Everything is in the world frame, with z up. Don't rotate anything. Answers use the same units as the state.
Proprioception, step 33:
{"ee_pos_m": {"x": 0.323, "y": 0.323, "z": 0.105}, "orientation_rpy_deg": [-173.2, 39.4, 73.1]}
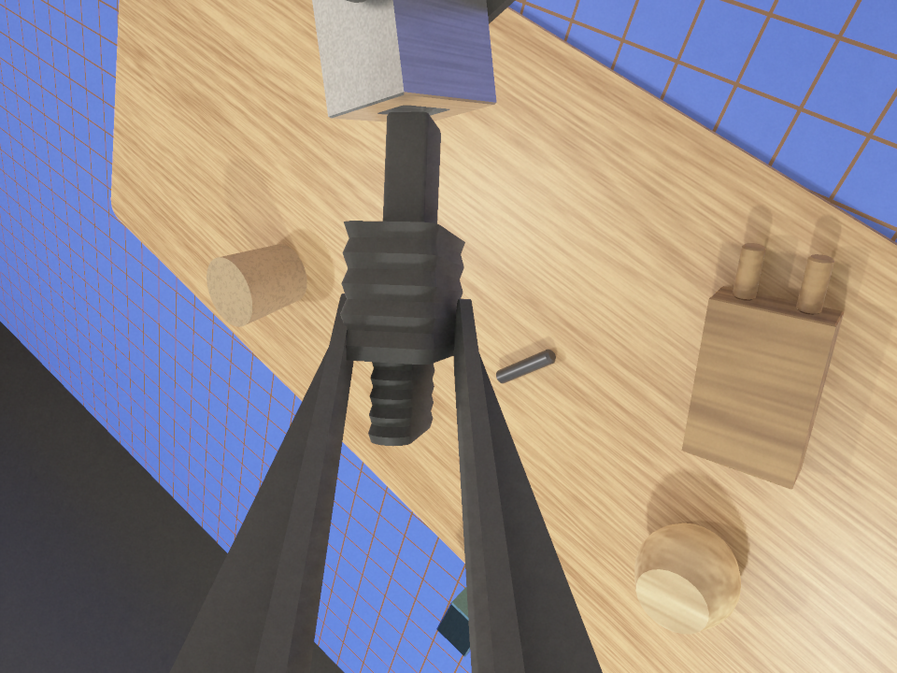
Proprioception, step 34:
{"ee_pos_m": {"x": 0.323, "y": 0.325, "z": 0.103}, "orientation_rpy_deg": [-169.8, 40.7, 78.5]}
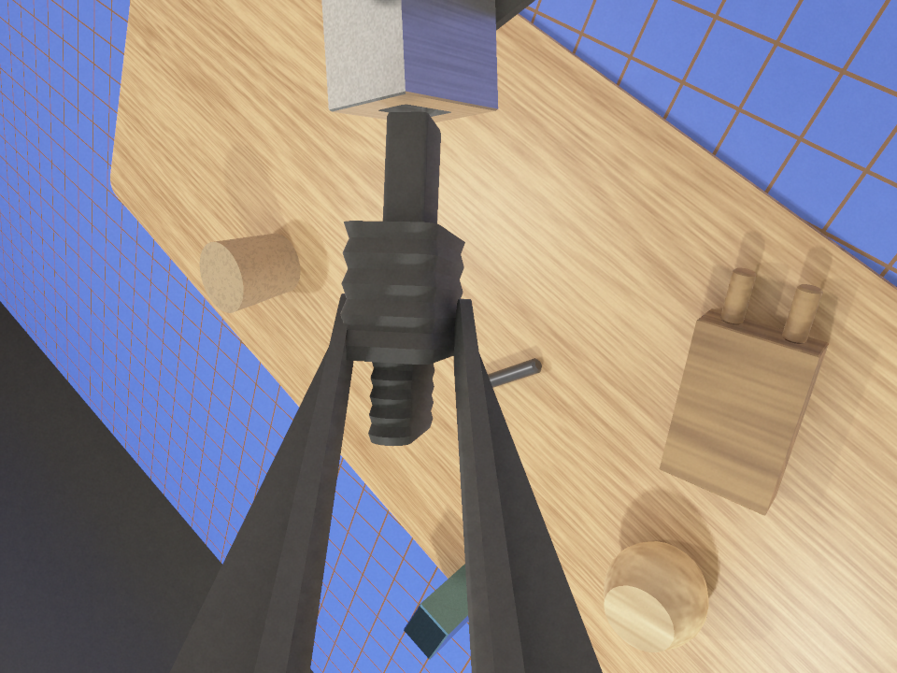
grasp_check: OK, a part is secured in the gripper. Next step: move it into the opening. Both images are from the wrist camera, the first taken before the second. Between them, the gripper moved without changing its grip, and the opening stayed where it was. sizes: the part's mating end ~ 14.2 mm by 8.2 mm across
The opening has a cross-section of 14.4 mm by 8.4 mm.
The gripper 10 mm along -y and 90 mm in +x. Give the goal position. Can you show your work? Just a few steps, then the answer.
Now at {"x": 0.323, "y": 0.325, "z": 0.103}
Move by {"x": 0.090, "y": -0.010, "z": 0.000}
x: 0.323 + 0.090 = 0.413
y: 0.325 - 0.010 = 0.315
z: 0.103 + 0.000 = 0.103
Final answer: {"x": 0.413, "y": 0.315, "z": 0.103}
